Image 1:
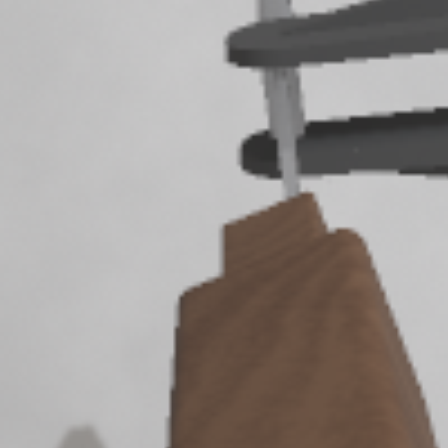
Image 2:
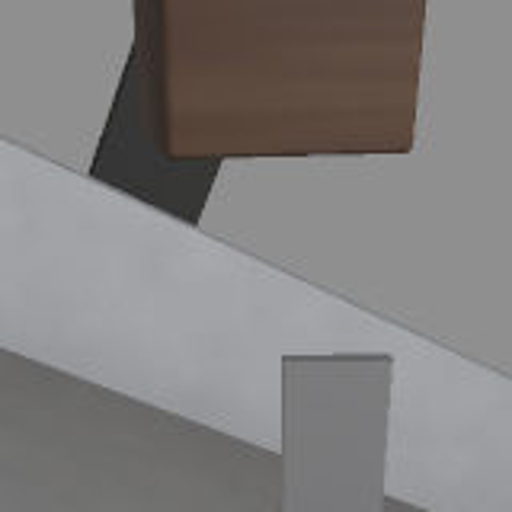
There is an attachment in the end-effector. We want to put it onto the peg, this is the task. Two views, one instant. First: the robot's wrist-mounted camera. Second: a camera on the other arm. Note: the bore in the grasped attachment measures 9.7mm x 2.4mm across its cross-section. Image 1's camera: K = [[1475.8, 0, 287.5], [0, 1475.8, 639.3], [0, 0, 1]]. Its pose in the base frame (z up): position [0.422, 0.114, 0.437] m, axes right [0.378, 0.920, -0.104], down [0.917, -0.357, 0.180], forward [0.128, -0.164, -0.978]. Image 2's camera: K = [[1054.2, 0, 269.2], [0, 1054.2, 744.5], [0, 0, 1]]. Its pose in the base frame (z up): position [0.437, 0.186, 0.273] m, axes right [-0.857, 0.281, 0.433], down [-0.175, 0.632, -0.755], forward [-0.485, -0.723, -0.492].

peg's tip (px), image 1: [291, 188]
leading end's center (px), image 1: [296, 281]
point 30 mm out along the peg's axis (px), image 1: [299, 286]
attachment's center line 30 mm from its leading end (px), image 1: [308, 396]
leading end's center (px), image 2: [272, 143]
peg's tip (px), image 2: [337, 357]
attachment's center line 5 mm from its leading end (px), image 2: [274, 62]
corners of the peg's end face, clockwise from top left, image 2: [282, 354], [390, 353], [393, 360], [282, 361]
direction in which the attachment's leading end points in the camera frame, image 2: [-0.02, 0.78, 0.63]
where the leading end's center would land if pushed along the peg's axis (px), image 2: [272, 355]
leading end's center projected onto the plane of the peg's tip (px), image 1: [292, 233]
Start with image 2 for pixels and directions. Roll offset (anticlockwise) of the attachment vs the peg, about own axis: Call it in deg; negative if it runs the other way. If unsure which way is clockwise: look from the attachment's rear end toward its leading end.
14
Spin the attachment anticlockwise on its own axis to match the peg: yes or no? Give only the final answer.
no
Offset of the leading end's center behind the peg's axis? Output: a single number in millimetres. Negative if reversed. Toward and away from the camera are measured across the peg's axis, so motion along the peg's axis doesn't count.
0
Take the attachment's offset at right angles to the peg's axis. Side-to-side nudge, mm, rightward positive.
5 mm
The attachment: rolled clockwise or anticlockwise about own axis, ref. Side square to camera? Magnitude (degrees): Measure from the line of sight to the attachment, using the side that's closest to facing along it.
anticlockwise, 16 degrees
